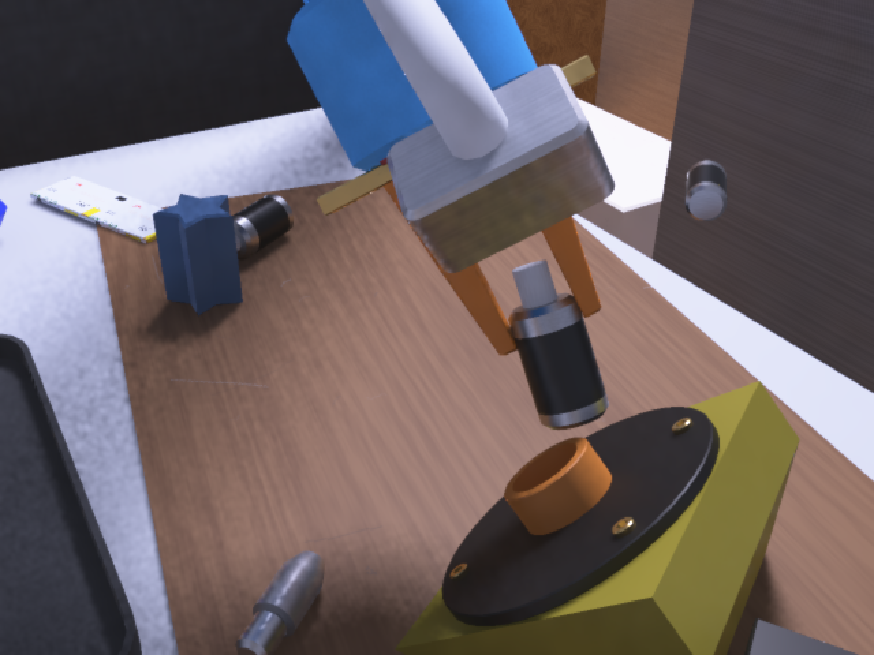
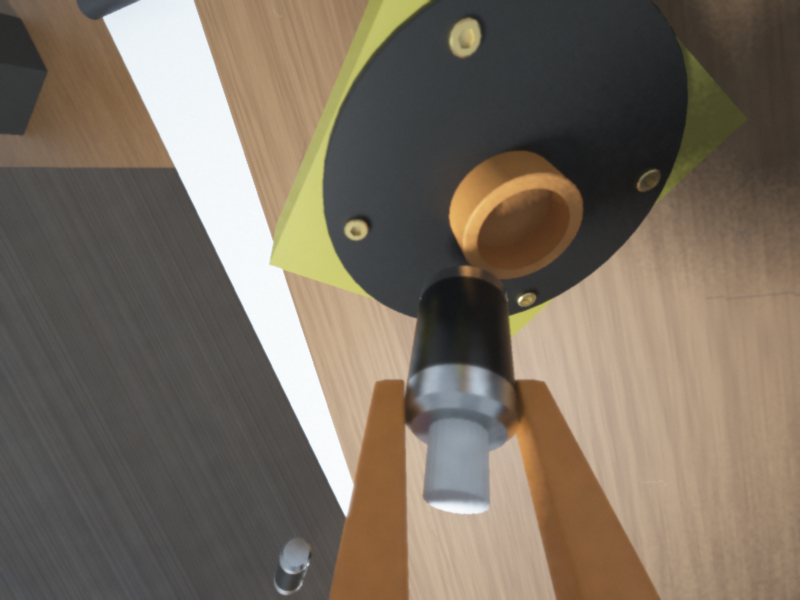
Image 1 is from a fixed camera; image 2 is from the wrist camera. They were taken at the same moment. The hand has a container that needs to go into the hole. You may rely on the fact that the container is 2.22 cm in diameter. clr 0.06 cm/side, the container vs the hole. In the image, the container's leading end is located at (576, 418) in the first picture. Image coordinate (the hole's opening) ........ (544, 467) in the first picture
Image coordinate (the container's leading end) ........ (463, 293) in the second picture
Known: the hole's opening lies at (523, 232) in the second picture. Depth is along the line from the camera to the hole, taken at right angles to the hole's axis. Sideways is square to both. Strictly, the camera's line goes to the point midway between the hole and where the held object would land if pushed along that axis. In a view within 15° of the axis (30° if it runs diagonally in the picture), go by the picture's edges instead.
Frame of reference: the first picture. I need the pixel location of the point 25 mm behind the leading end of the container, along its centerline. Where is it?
(553, 343)
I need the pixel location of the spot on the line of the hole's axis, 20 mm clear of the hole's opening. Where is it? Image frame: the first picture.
(506, 414)
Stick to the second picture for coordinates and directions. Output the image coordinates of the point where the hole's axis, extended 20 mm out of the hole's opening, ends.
(562, 285)
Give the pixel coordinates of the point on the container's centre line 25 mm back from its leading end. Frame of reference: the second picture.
(460, 372)
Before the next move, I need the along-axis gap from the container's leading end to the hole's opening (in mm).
2.9
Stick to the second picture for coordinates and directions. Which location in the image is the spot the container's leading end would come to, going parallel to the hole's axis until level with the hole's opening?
(460, 286)
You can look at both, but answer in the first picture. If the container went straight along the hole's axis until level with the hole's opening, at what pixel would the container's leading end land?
(581, 425)
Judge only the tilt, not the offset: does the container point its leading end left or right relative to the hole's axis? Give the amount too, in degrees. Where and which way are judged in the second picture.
16° right
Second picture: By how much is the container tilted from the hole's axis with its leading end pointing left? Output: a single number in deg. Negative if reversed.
-16
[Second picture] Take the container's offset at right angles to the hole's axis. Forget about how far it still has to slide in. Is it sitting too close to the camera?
No
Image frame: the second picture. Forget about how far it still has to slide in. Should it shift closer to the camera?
Yes
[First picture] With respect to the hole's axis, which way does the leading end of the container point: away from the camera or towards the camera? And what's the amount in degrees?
2° away
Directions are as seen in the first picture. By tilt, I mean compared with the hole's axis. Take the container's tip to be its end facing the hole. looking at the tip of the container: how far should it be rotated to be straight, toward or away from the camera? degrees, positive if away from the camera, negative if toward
-2°
